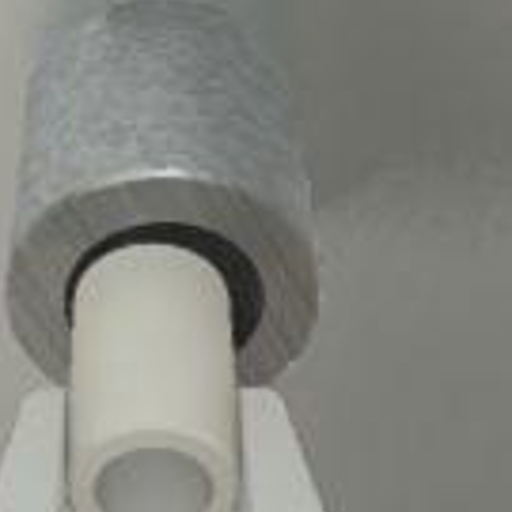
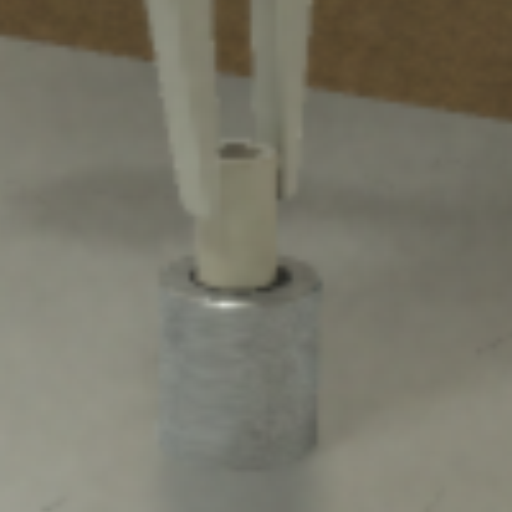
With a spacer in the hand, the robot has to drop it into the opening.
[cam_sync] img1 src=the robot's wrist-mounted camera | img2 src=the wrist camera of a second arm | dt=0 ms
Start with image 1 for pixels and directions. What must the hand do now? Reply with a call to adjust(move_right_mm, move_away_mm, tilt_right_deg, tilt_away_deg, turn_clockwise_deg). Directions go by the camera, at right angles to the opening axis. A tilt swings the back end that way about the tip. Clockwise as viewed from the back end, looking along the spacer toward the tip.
adjust(0.9, -0.1, 0, 0, 0)
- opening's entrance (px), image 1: [164, 302]
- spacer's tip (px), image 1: [151, 304]
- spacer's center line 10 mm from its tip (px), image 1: [152, 407]
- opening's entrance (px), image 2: [240, 275]
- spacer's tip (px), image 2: [235, 276]
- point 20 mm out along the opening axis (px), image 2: [242, 129]
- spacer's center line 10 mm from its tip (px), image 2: [236, 203]
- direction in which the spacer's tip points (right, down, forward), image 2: [-0.03, 0.95, 0.31]
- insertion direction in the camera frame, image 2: [-0.03, 0.95, 0.31]
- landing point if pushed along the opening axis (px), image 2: [235, 277]
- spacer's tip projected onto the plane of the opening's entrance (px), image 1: [151, 303]
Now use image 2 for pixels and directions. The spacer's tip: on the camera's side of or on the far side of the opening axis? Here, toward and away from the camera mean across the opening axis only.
camera's side
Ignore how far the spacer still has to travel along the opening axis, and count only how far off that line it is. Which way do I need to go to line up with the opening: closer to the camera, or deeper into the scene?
Deeper into the scene.
